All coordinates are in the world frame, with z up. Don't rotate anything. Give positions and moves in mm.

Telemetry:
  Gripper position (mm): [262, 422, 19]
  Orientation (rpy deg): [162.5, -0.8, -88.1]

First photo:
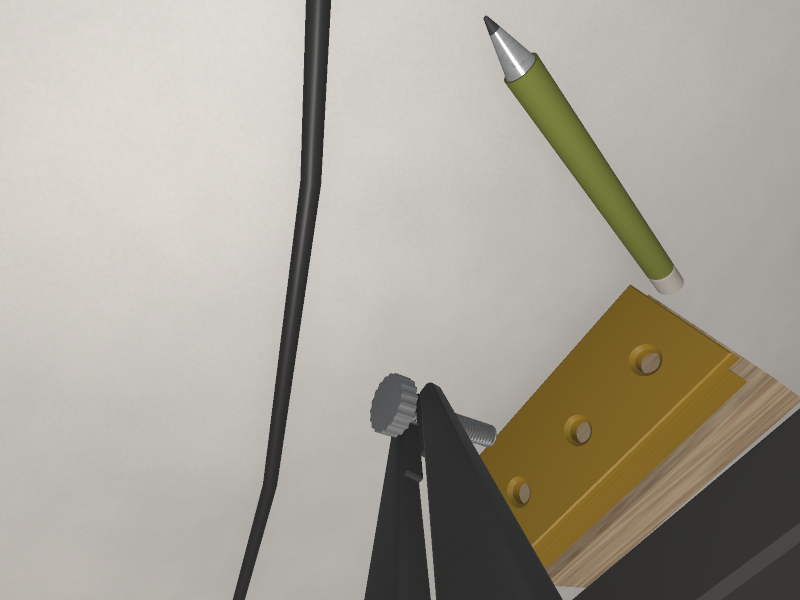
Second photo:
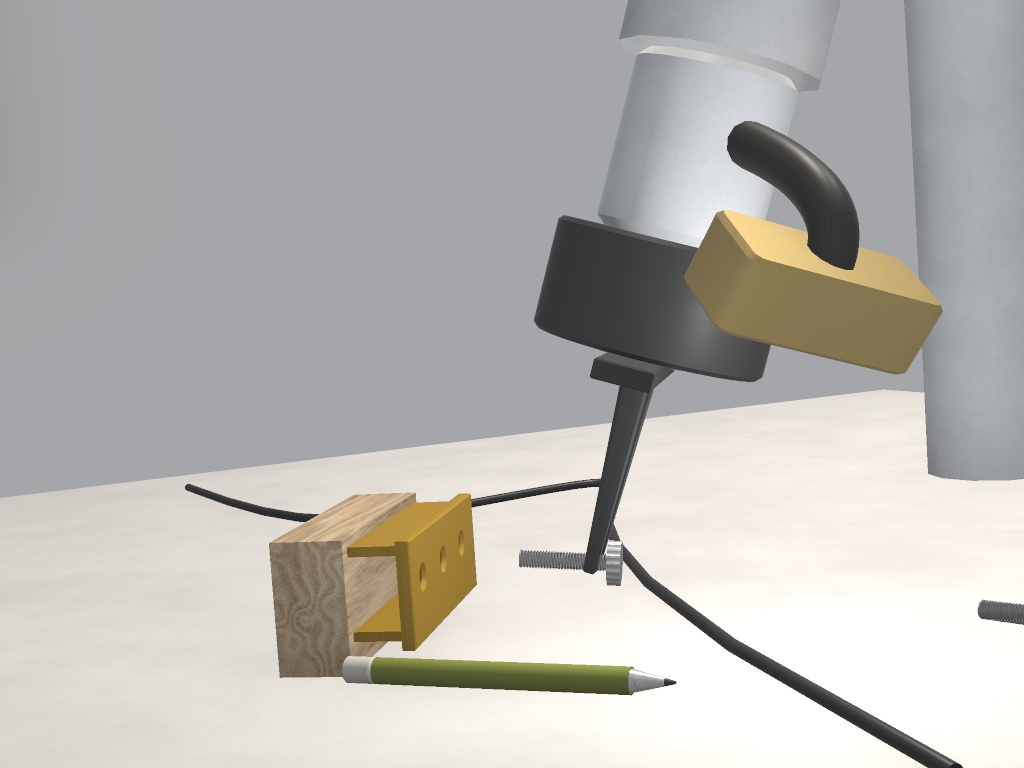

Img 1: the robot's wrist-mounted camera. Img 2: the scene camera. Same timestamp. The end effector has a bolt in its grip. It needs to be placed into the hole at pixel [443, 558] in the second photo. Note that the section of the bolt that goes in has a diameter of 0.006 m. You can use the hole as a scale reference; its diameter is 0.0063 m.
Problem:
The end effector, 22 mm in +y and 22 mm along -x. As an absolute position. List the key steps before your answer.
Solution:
Now at [262, 422, 19]
Move by [-22, 22, 0]
x: 262 - 22 = 240
y: 422 + 22 = 444
z: 19 + 0 = 19
Final answer: [240, 444, 19]
